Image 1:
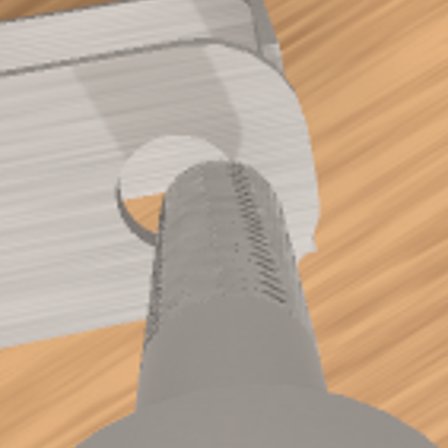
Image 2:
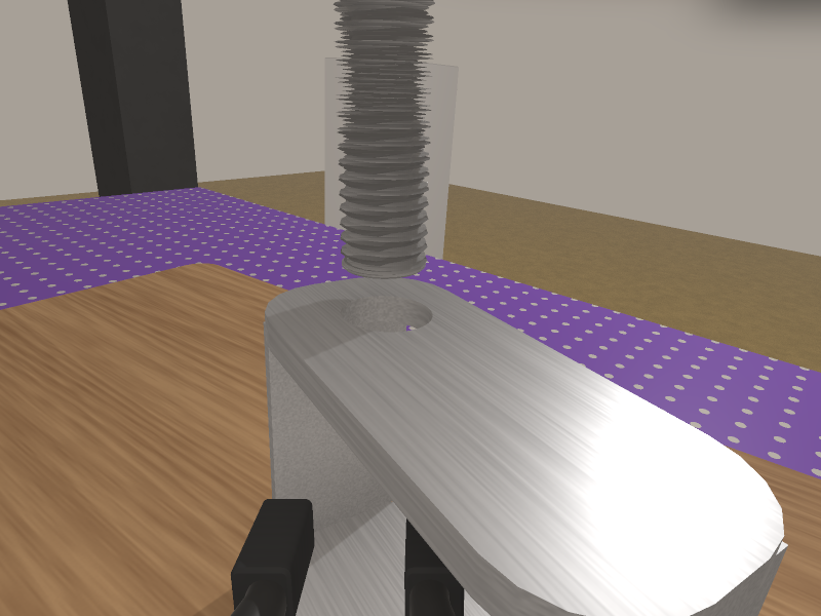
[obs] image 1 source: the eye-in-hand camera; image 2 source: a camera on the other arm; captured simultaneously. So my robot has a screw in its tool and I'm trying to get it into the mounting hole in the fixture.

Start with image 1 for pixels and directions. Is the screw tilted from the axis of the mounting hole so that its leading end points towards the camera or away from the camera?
Away

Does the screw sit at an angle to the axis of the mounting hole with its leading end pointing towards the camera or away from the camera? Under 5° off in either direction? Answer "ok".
ok

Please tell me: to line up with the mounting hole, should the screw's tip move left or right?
Left

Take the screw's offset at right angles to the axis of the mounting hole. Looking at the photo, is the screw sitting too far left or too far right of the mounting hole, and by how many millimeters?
Too far right, 7.0 mm

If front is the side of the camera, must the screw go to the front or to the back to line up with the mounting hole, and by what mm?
To the front, 1.2 mm.

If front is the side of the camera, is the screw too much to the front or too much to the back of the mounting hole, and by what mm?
Too much to the back, 1.2 mm.

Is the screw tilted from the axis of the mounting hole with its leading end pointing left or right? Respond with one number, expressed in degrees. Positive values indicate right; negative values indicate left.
0
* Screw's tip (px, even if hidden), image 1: (220, 216)
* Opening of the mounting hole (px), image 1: (178, 193)
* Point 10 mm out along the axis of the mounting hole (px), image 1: (176, 211)
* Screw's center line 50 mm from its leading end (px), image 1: (228, 331)
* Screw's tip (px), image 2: (383, 265)
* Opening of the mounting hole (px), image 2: (386, 312)
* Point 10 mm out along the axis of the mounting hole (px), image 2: (388, 270)
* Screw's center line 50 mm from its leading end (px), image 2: (384, 19)
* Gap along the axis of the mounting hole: 8.7 mm
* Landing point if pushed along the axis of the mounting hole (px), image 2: (382, 300)
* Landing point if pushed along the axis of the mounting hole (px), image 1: (220, 200)
